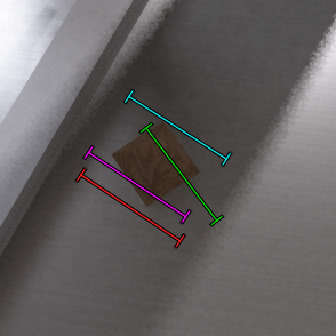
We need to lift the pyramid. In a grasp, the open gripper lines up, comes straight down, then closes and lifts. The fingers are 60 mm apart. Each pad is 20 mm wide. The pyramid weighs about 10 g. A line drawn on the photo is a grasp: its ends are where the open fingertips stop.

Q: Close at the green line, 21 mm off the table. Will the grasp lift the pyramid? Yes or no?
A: Yes
